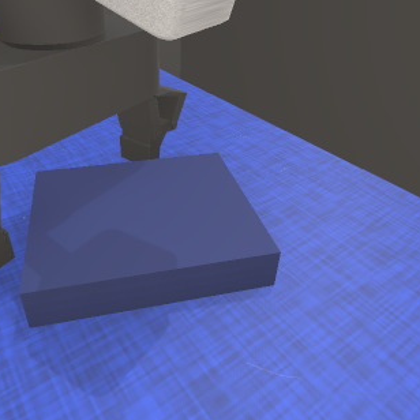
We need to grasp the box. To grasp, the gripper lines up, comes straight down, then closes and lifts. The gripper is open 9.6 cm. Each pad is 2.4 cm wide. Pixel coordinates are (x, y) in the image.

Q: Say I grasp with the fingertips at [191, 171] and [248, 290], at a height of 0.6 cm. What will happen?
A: It's held firmly, and lifts cleanly.
